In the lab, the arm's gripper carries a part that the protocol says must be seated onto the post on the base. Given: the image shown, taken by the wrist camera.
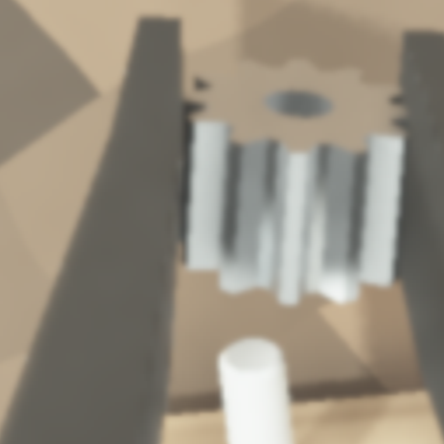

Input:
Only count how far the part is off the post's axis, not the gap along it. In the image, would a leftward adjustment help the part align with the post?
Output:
Yes
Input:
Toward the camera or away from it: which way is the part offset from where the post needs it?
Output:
Away
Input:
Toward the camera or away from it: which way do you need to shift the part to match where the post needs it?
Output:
Toward
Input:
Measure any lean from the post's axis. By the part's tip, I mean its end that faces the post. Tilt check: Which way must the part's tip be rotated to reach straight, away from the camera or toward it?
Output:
The tip must be rotated 7° away from the camera.
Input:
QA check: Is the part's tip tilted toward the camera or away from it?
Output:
The tip is tilted 7° toward the camera.
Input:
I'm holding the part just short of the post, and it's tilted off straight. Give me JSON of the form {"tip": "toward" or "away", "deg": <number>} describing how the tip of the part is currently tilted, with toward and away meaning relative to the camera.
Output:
{"tip": "toward", "deg": 7}
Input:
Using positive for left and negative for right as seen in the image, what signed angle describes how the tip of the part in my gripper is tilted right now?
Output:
9°
